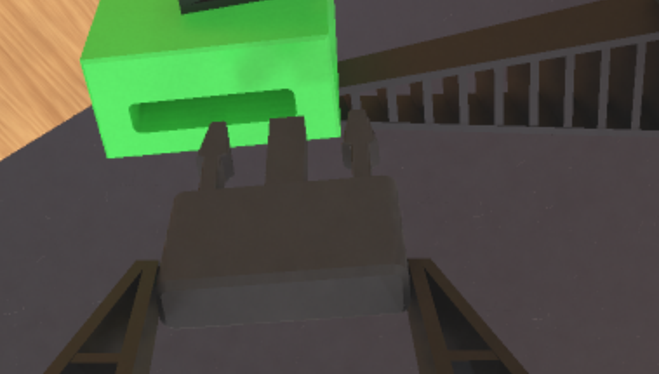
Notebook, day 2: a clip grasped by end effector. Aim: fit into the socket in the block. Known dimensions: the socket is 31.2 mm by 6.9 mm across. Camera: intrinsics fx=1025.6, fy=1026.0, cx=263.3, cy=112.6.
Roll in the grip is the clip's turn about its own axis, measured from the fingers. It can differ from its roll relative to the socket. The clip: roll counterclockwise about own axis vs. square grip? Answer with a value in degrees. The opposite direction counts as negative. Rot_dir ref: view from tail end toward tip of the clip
+6
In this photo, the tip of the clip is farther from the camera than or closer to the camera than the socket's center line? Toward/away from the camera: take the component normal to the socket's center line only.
closer
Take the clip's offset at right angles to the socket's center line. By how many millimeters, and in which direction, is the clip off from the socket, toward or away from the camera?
8 mm toward the camera
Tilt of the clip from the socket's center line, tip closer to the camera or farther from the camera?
farther
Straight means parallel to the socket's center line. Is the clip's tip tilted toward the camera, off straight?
No.
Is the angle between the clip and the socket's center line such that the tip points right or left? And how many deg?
1° right
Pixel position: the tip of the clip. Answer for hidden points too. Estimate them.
(288, 129)
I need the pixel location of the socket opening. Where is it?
(212, 111)
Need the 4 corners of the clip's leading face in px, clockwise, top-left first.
(209, 122), (365, 108), (368, 135), (213, 149)
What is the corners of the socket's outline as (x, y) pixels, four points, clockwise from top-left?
(126, 104), (293, 87), (298, 118), (134, 134)
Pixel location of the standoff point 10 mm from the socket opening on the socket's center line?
(208, 143)
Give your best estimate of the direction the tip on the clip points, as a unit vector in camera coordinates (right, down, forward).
[0.04, -0.48, 0.88]
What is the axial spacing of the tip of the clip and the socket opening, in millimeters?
14
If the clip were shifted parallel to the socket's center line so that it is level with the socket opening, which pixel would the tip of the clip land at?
(289, 82)
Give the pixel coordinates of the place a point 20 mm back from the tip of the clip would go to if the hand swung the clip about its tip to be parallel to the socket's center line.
(286, 205)
